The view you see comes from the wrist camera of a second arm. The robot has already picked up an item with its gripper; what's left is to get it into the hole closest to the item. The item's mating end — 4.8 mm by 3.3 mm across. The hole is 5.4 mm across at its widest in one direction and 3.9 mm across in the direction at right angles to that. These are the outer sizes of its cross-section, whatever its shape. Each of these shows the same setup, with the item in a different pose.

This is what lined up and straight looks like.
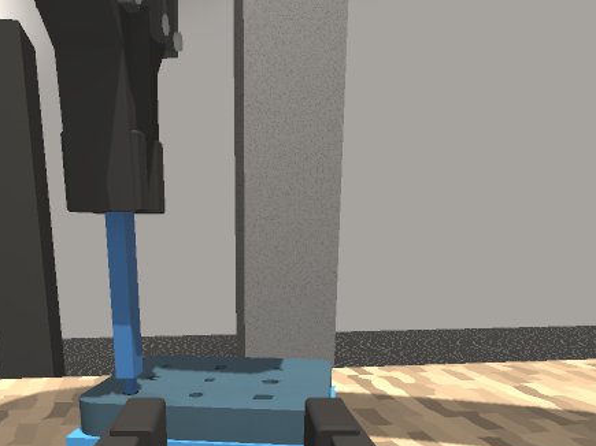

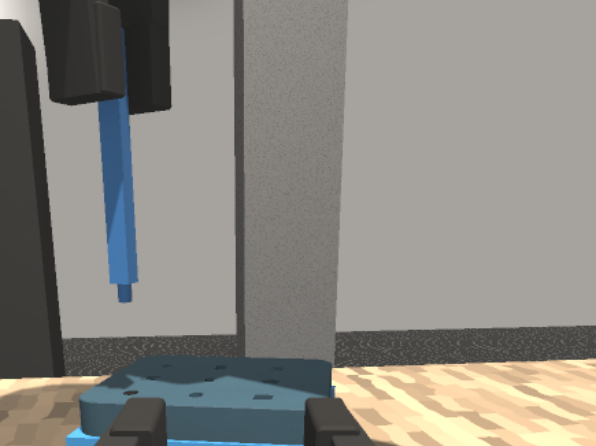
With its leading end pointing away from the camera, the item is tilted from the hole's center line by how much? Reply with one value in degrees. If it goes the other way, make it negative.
-0.1

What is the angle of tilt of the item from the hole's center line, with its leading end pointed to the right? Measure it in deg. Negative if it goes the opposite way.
0.0

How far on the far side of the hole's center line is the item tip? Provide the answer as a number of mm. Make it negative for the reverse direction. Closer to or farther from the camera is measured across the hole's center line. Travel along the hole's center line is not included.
0.0
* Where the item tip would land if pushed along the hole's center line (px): (131, 392)
